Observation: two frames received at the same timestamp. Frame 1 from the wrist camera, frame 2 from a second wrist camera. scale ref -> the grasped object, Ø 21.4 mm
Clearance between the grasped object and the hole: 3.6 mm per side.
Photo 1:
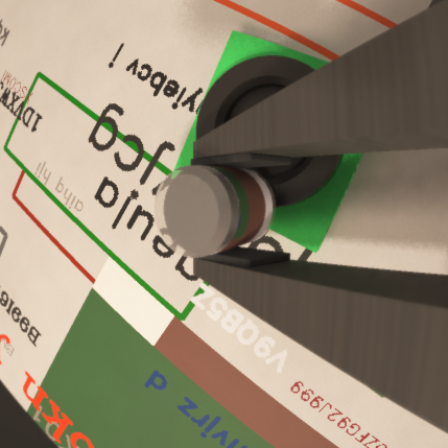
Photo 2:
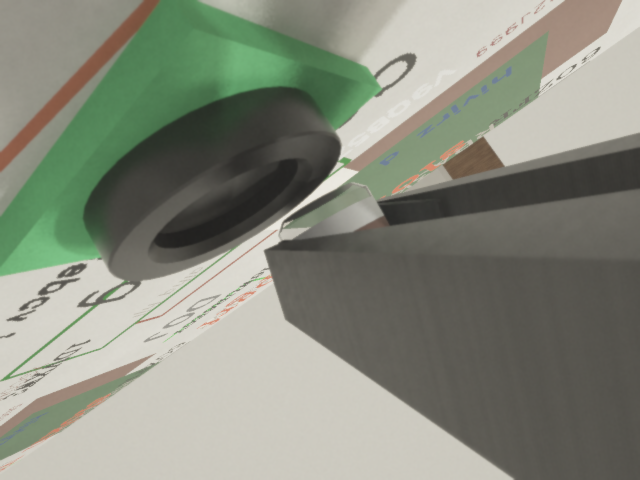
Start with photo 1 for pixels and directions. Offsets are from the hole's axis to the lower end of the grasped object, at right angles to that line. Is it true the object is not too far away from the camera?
No

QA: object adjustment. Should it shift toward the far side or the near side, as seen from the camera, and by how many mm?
Near side, 1.5 mm

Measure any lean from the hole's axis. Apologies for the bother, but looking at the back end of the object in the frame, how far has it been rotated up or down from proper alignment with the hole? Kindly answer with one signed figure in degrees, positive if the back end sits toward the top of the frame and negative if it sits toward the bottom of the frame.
-3°

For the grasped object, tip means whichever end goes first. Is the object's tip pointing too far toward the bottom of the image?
No

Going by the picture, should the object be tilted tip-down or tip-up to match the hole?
tip-down

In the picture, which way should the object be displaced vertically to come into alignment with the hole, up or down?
Up

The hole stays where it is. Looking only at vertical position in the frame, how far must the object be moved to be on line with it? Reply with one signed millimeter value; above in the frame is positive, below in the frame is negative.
+22.7 mm

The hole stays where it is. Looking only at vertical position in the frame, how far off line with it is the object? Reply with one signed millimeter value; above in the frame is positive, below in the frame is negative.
-22.7 mm

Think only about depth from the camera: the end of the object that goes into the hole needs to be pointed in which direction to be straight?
Away from the camera

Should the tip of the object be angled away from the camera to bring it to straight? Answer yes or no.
yes

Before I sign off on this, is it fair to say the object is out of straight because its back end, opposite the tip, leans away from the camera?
Yes
